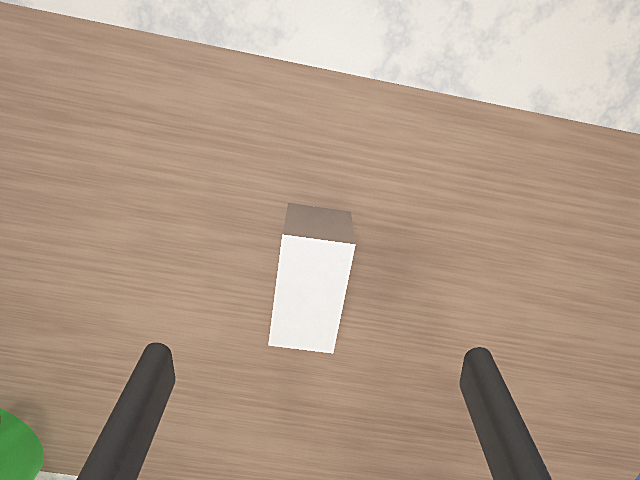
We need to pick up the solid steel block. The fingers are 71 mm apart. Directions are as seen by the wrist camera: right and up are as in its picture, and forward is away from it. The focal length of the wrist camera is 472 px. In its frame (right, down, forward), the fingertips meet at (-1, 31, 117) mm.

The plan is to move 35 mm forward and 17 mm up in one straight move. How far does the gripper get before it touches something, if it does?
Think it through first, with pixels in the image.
Path of the gripper's tip: (317, 366) to (318, 284)
Height above the table: 120 mm to 81 mm
Nothing is in the way.
Answer: All the way

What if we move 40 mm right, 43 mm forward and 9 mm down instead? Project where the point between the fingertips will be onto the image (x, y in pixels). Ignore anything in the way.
(434, 358)

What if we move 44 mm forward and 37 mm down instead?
(318, 442)

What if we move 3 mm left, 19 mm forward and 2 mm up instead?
(308, 343)

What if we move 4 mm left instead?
(301, 366)

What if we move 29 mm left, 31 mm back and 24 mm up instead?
(159, 280)

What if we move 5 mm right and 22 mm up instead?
(338, 278)

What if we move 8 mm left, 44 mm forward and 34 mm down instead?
(295, 431)

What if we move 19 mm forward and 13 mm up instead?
(316, 304)
